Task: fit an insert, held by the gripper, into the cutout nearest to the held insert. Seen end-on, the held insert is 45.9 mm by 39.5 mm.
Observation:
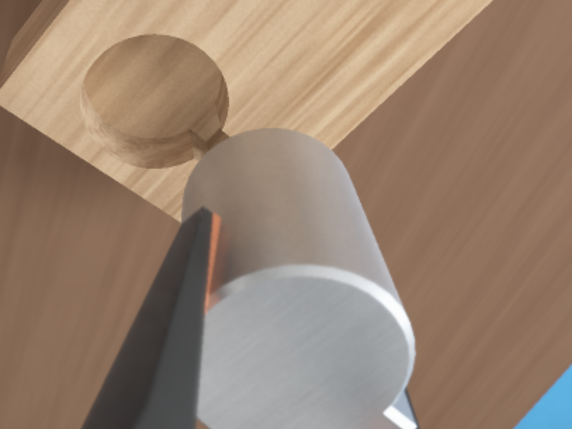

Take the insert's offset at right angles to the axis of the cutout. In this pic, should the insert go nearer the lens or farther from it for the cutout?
Nearer
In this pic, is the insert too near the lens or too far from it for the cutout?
Too far
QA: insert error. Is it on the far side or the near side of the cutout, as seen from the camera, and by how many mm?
Far side, 7.4 mm
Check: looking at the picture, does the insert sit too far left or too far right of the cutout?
Too far right
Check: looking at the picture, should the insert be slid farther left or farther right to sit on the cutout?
Farther left
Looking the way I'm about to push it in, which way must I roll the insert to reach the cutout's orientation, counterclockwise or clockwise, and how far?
Counterclockwise, 2°.
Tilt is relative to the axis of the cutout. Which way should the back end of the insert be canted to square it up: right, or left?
It should be canted right.
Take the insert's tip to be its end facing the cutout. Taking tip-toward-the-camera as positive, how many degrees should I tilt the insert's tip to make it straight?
7 degrees
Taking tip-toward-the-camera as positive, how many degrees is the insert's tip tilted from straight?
-7 degrees
